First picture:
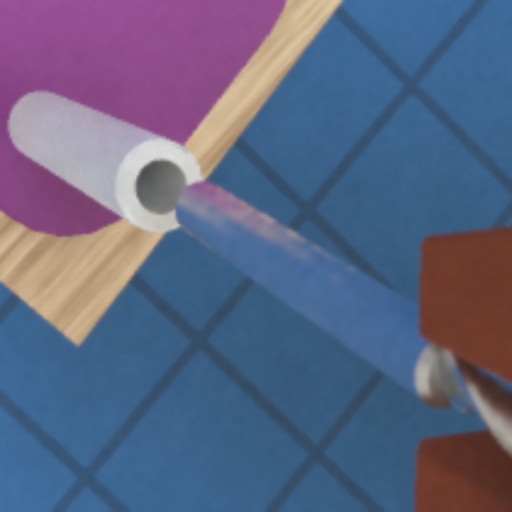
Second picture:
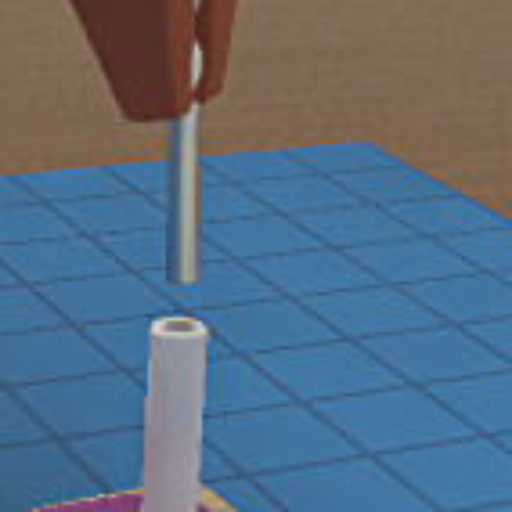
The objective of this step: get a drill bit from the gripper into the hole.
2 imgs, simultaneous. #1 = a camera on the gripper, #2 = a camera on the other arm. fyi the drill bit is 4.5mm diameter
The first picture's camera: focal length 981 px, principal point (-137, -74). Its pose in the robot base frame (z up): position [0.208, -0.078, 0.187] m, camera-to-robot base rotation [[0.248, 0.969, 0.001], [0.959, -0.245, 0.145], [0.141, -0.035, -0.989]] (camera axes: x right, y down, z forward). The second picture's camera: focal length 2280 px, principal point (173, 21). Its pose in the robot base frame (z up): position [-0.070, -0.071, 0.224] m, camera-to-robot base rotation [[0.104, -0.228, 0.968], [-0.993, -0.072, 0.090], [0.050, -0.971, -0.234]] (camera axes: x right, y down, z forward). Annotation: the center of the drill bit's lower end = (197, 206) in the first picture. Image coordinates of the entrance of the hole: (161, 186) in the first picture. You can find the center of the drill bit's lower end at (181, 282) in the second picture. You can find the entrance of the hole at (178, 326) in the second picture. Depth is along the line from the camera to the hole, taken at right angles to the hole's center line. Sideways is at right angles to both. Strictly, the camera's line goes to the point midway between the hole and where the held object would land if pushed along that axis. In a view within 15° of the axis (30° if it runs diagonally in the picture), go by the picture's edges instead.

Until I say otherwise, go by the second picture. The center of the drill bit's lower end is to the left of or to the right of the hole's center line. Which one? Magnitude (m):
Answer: 0.0000 m
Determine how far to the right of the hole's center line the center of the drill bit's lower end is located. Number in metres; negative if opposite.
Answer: 0.0000
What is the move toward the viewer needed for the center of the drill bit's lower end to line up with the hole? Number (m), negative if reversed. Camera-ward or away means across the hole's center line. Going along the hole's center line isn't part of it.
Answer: 0.0001
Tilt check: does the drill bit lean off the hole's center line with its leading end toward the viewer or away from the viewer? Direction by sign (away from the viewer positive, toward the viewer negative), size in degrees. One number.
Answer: -7.8
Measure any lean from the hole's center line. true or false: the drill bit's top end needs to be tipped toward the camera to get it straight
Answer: true
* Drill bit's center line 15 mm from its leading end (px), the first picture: (321, 287)
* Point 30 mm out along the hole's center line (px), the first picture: (391, 305)
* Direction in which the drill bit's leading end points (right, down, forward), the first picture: [-0.22, -0.08, 0.97]
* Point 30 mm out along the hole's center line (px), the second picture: (189, 125)
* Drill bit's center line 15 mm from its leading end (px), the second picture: (183, 179)
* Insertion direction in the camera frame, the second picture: [-0.05, 0.97, 0.23]
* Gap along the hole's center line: 0.0066 m
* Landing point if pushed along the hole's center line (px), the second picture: (179, 326)
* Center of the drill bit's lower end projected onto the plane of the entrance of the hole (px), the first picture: (161, 187)
